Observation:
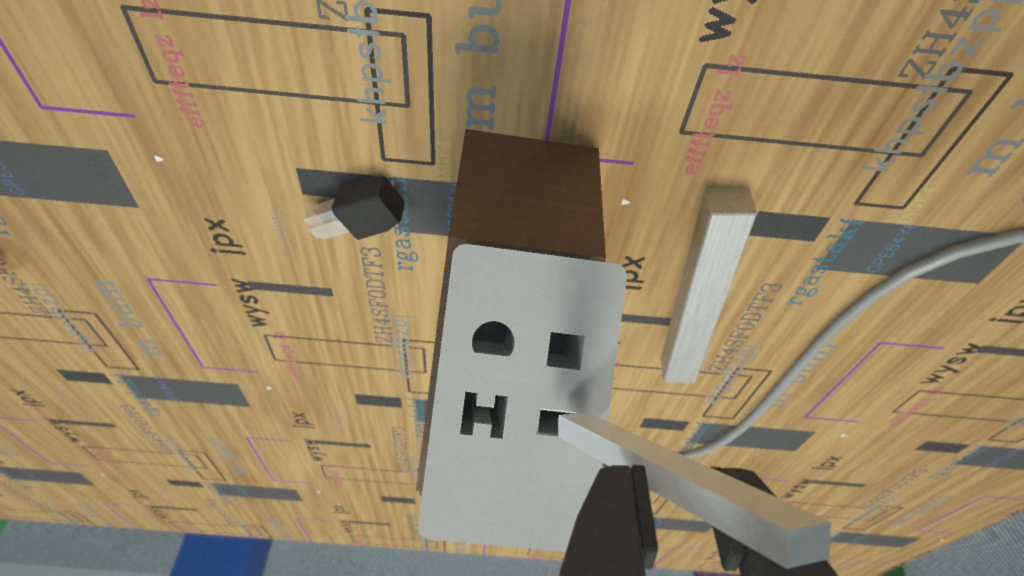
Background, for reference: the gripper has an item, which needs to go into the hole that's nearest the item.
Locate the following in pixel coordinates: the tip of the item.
(573, 424)

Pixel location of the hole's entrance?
(556, 423)

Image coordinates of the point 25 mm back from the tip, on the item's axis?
(638, 457)

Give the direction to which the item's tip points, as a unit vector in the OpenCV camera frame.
[-0.38, -0.02, 0.93]

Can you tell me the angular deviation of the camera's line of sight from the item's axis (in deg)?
31.3

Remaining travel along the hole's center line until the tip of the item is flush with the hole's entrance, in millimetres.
3.2 mm

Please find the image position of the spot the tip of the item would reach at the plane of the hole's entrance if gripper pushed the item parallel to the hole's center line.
(570, 420)

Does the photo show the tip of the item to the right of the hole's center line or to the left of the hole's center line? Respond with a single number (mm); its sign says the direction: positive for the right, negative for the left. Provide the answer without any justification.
3.3

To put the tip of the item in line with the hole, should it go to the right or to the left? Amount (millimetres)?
3.3 mm left

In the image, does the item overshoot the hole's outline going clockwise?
No.

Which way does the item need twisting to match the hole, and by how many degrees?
Clockwise, 6.5°

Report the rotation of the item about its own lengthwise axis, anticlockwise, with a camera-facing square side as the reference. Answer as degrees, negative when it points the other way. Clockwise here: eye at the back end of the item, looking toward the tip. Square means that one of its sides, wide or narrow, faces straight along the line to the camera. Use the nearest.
28.1

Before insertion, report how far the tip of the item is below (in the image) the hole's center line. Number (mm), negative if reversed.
-0.5

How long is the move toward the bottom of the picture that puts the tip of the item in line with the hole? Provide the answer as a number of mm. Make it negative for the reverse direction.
0.5

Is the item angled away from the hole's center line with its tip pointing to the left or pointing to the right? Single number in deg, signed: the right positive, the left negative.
-17.8
